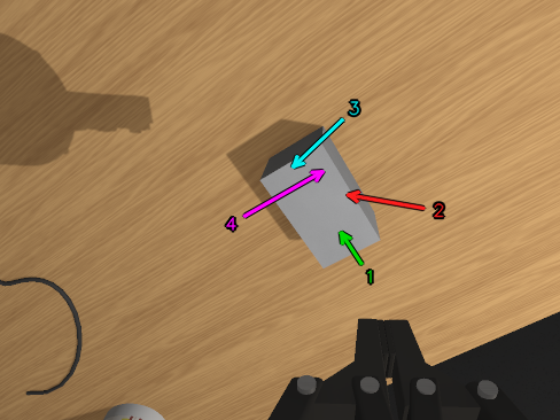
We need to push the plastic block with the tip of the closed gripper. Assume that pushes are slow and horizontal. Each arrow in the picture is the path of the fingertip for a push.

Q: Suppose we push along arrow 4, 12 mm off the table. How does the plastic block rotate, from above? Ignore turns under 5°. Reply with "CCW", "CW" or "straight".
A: CW
